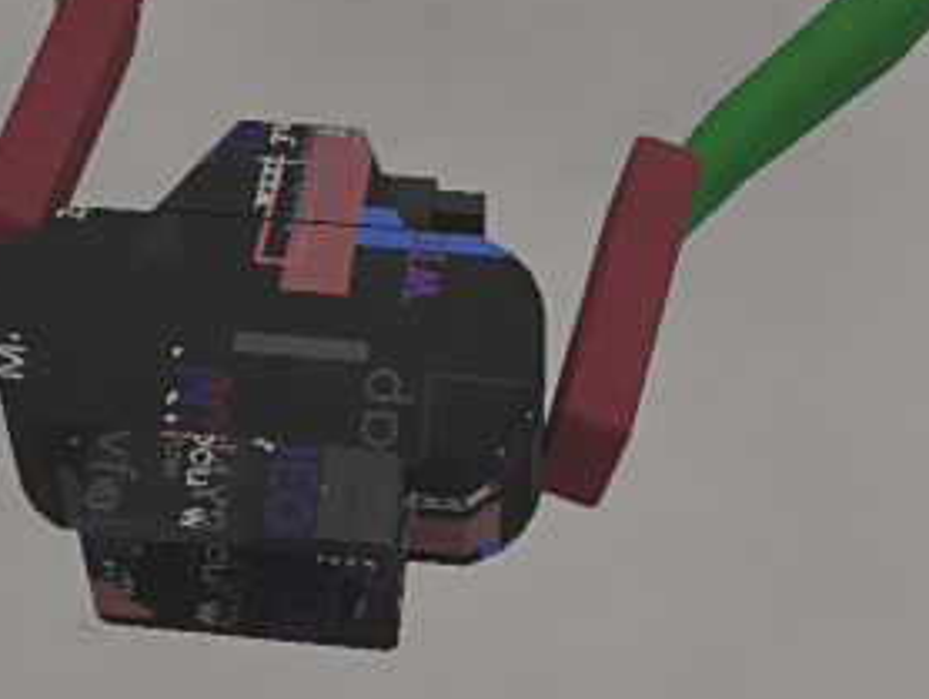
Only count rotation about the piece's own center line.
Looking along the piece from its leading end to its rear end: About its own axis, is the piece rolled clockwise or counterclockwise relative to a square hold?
counterclockwise

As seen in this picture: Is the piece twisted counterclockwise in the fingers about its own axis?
yes

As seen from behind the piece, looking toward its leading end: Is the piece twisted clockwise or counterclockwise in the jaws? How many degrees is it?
11° clockwise
